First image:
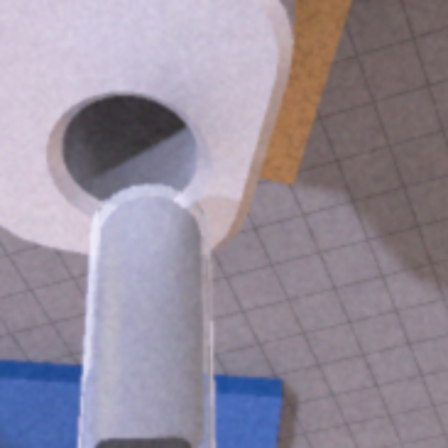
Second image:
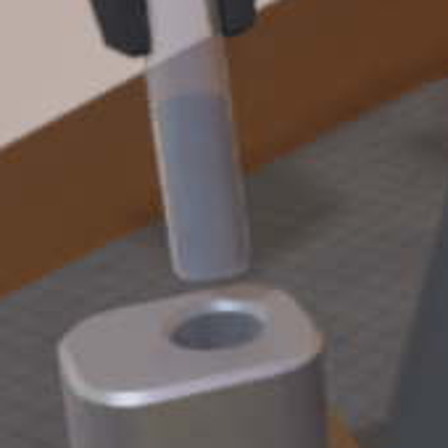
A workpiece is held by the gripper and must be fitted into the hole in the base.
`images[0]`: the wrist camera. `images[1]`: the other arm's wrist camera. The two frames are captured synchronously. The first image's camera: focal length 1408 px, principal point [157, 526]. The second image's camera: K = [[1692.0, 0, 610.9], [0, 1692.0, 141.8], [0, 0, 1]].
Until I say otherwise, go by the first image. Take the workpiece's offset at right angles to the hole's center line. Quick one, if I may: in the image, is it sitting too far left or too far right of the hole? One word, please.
right

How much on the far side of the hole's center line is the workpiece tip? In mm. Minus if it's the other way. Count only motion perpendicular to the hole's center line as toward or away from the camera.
+1

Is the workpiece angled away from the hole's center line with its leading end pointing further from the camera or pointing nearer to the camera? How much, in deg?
further, 1°

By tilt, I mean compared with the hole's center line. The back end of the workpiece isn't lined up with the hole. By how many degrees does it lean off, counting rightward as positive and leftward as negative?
+4°

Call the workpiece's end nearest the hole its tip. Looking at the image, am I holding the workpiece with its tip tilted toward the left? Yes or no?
Yes
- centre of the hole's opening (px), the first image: [128, 162]
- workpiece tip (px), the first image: [150, 227]
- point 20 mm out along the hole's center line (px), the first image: [109, 283]
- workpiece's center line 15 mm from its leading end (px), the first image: [149, 322]
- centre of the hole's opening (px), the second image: [216, 323]
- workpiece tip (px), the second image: [213, 268]
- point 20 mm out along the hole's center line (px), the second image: [206, 218]
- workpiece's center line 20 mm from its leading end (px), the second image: [198, 159]
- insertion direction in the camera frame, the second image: [0.00, 0.93, 0.37]
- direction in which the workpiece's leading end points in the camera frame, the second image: [0.05, 0.95, 0.32]
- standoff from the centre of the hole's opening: 9 mm
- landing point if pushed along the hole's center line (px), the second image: [217, 314]
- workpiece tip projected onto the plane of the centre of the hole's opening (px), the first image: [157, 176]

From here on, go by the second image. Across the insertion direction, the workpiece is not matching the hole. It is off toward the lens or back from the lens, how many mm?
Back from the lens, 4 mm.

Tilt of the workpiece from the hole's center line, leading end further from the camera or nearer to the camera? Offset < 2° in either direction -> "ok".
nearer

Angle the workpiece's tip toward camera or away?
away
